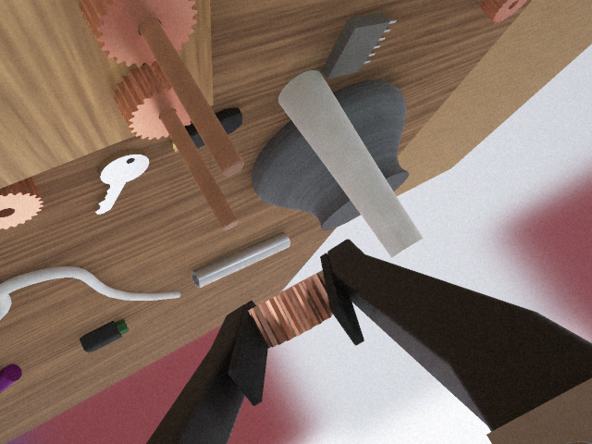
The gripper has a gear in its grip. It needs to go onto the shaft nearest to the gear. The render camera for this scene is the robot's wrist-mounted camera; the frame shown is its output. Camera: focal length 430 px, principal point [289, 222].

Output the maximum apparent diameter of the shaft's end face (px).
18 px
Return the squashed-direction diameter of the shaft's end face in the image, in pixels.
5 px
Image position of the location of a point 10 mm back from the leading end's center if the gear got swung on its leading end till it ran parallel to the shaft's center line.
[305, 319]
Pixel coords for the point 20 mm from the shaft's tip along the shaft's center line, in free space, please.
[263, 282]
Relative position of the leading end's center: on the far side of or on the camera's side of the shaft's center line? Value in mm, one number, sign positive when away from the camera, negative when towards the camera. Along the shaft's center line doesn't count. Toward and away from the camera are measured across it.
-0.8
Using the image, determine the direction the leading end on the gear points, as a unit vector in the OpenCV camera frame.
[-0.47, -0.87, 0.12]
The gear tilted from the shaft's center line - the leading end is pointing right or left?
right
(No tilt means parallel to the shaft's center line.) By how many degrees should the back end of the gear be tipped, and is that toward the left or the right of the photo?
2°, toward the right.
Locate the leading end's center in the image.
[288, 288]
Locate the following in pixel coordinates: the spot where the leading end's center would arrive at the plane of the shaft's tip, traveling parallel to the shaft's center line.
[245, 216]
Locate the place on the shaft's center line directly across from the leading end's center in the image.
[272, 298]
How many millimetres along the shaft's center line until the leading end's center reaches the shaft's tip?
25.2 mm
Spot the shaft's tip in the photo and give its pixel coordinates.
[231, 225]
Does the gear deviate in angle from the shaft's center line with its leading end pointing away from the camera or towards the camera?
towards
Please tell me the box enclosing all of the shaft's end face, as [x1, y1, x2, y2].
[223, 220, 239, 230]
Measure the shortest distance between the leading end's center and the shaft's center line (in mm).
5.3 mm
